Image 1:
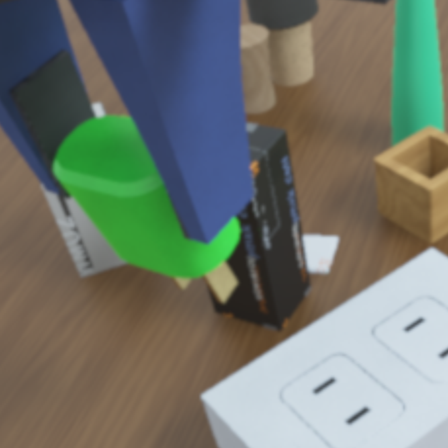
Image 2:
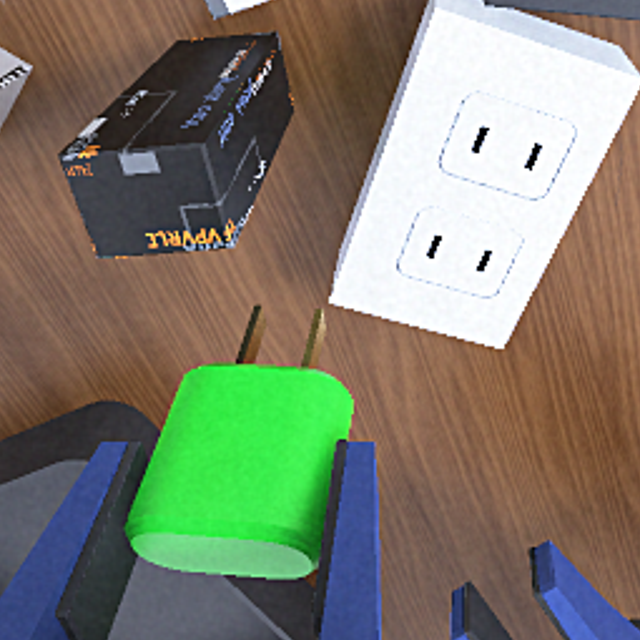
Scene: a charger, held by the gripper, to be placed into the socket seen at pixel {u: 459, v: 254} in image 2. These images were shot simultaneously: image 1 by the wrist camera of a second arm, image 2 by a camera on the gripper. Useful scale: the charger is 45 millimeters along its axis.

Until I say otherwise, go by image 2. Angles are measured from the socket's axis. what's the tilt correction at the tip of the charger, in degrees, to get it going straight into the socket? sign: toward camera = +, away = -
-13.5°
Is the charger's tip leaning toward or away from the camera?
It's leaning toward the camera.
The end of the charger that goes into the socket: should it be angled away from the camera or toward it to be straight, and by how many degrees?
Away from the camera, 13.5°
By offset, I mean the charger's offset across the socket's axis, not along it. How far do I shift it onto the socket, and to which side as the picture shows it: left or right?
35.5 mm to the right
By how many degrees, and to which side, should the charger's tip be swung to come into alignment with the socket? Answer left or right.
2.9 degrees, left
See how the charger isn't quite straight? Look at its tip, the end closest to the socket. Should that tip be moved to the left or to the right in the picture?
Left
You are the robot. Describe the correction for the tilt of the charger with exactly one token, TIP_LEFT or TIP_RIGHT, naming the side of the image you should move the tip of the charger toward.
TIP_LEFT
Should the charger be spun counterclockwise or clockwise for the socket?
Clockwise
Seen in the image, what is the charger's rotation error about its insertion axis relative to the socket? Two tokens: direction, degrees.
anticlockwise 19.5
